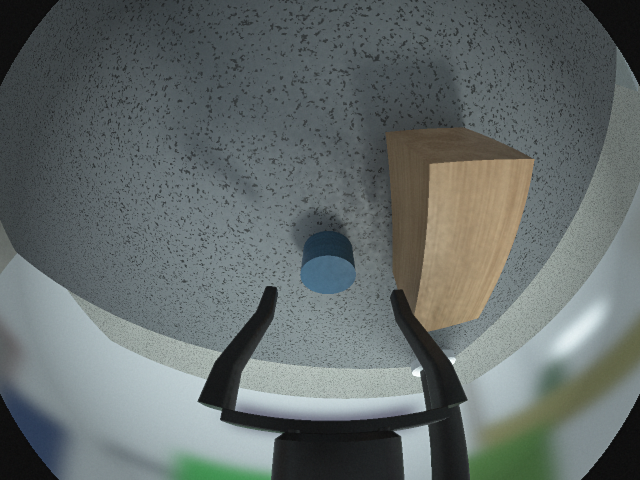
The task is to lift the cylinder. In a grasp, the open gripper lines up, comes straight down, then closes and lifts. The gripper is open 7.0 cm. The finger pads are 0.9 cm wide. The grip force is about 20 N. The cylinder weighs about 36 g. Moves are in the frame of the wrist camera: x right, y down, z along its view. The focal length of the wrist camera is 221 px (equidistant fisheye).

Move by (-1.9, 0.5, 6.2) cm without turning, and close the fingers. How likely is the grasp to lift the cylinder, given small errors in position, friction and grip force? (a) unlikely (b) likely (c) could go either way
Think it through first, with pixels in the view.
Open fingertips: (270, 280) and (348, 283)
Their height above the table: 1.2 cm
Way in: clear.
Between the pads: nothing. They close 0.2 cm to the side of it.
Answer: a

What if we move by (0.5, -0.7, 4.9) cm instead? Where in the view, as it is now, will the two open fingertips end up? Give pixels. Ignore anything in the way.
(294, 270) and (378, 272)

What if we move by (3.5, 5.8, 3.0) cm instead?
(331, 352) and (413, 349)

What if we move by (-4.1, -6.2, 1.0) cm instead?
(223, 195) and (325, 196)
